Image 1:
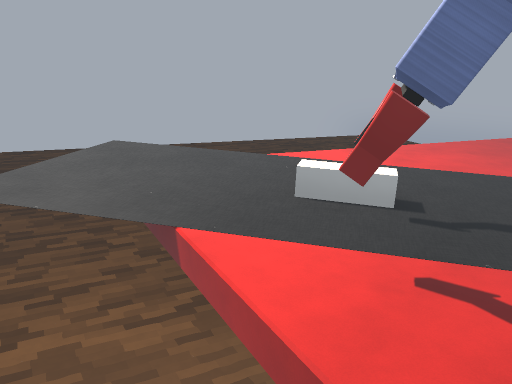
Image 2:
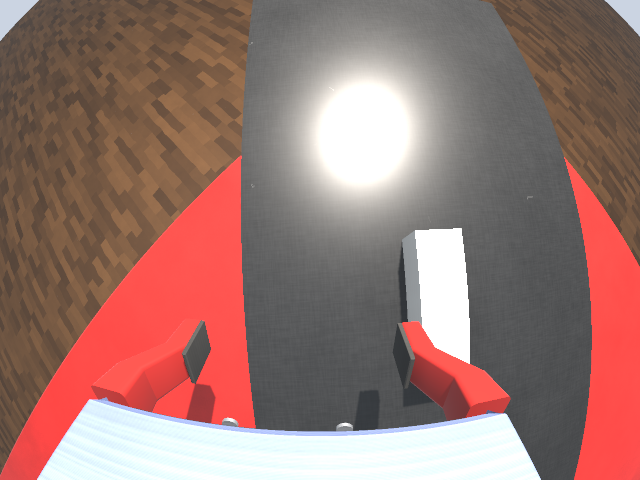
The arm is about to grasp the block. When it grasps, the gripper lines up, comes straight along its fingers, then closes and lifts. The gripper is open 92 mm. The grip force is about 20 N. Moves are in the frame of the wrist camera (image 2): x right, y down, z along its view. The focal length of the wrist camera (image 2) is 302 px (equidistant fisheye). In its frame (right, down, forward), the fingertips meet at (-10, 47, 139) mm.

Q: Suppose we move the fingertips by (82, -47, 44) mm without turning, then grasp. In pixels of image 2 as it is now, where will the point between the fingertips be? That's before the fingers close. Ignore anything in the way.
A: (433, 241)

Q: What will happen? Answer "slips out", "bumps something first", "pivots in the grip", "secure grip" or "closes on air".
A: secure grip
